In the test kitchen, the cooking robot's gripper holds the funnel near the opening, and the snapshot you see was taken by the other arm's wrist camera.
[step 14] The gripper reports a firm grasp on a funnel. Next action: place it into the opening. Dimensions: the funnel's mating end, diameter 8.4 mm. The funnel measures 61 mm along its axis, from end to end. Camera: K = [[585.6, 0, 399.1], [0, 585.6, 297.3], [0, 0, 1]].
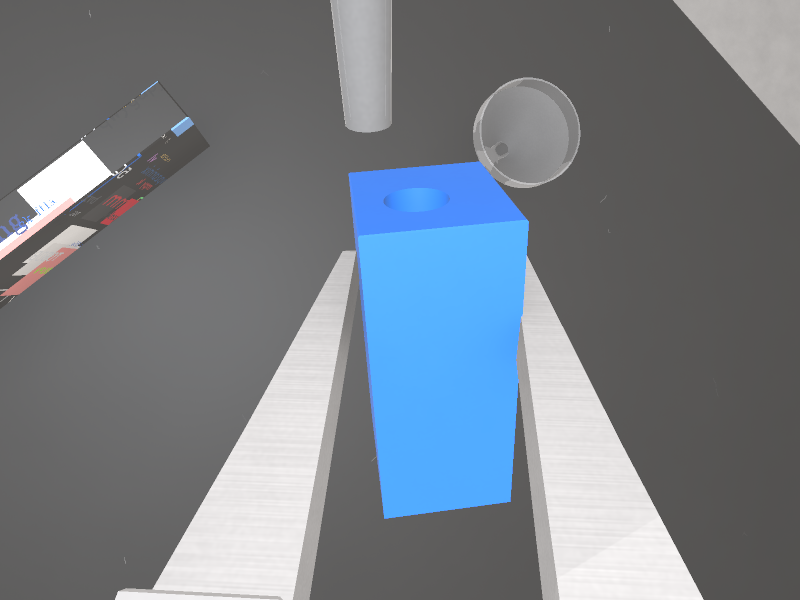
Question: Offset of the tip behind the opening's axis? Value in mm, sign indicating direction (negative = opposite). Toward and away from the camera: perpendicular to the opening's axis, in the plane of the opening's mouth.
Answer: +0.9
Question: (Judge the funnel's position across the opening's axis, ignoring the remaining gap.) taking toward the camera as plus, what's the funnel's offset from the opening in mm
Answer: -0.9 mm
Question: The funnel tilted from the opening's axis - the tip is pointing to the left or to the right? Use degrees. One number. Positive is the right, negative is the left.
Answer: -1
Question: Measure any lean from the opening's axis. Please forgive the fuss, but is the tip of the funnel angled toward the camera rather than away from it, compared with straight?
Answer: No
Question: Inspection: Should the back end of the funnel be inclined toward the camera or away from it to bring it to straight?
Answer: The back end should be inclined 7° away from the camera.
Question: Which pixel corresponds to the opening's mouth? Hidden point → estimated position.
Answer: (416, 199)
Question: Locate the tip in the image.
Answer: (368, 123)
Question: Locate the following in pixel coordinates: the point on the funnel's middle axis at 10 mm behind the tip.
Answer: (364, 51)
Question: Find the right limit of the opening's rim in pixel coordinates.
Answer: (449, 197)
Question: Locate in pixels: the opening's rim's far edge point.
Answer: (414, 188)
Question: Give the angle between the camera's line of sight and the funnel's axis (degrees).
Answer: 70°
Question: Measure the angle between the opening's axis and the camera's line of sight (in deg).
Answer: 69°
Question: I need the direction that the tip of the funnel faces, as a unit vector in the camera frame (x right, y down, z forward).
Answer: [0.02, 0.80, 0.60]
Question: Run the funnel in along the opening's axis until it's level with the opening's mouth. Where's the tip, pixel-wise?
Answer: (374, 199)
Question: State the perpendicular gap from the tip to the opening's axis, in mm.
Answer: 6.6 mm
